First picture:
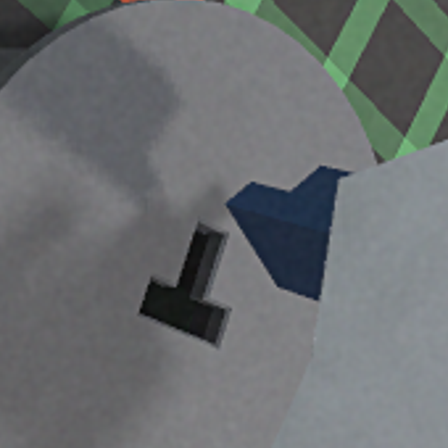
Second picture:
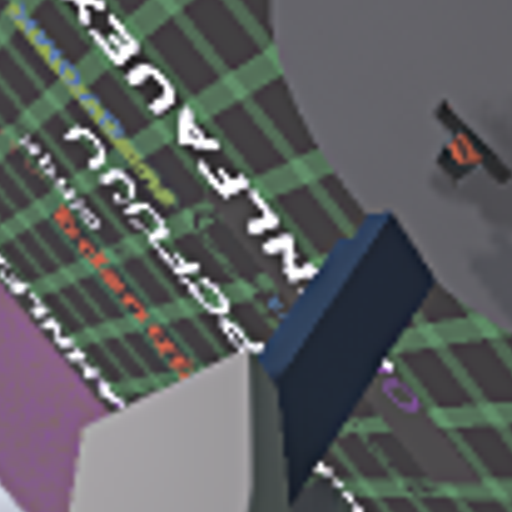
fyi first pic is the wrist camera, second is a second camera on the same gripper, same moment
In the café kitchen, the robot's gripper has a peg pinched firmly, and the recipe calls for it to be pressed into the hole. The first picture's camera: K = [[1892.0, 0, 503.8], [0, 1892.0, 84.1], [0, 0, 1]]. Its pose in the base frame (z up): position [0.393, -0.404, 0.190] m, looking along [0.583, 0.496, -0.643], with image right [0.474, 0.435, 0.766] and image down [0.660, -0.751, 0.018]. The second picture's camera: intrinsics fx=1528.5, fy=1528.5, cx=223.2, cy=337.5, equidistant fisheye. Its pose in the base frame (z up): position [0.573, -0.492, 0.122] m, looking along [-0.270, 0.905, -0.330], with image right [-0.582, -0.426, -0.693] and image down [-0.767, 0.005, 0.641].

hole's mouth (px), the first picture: [196, 278]
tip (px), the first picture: [290, 212]
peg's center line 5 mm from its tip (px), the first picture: [313, 218]
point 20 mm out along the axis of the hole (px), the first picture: [316, 293]
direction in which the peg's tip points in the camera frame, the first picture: [-0.60, -0.09, 0.80]
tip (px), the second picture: [380, 248]
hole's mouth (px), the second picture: [460, 156]
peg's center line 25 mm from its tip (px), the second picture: [286, 387]
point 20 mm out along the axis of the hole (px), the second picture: [360, 251]
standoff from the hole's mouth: 13.6 mm
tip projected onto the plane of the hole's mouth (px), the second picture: [445, 186]
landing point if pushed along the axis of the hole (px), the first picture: [211, 205]
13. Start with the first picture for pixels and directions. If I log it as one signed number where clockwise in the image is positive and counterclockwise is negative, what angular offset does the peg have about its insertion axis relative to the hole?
30°
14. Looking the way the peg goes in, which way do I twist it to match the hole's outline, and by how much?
Counterclockwise, 30°
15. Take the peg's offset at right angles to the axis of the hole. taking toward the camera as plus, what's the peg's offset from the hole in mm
-0.8 mm
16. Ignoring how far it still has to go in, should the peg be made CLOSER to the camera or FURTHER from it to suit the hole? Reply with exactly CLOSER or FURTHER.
CLOSER
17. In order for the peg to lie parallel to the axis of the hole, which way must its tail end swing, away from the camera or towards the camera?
away
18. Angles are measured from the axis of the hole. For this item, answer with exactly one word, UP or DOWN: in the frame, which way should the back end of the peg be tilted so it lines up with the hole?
UP
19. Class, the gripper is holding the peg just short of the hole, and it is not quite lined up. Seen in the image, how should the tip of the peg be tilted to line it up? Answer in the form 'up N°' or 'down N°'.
down 6°
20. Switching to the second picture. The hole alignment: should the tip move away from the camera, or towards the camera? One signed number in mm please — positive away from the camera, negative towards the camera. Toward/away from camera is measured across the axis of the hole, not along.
-8.6
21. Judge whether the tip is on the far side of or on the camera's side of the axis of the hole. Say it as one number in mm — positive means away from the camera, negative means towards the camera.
+8.6
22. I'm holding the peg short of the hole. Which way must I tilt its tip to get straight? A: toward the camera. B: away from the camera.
A
